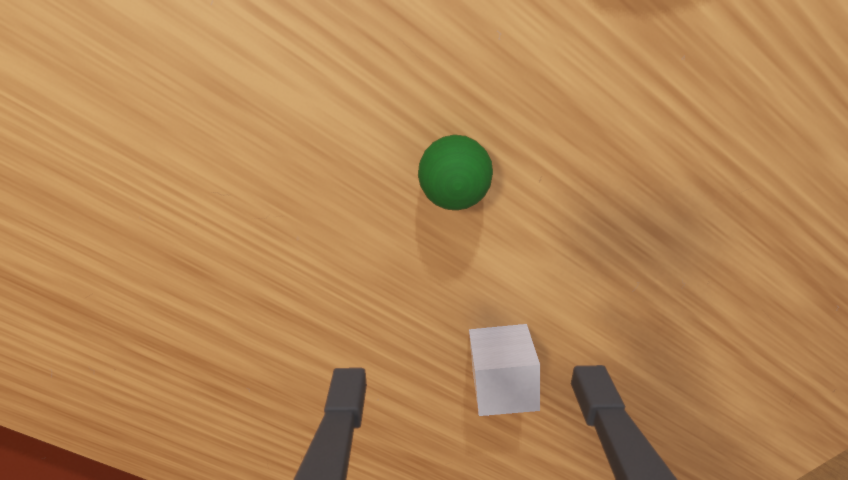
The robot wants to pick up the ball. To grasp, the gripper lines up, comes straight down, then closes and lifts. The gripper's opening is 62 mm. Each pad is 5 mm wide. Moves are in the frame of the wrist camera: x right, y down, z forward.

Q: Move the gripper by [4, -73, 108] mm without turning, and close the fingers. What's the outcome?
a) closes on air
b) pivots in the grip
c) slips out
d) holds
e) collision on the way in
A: d

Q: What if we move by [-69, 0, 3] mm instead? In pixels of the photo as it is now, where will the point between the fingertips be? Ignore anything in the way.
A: [242, 373]

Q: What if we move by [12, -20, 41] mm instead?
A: [488, 292]

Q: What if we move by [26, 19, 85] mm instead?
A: [504, 362]

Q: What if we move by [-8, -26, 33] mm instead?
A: [439, 279]

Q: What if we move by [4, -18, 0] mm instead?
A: [481, 317]

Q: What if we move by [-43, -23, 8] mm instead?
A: [332, 296]
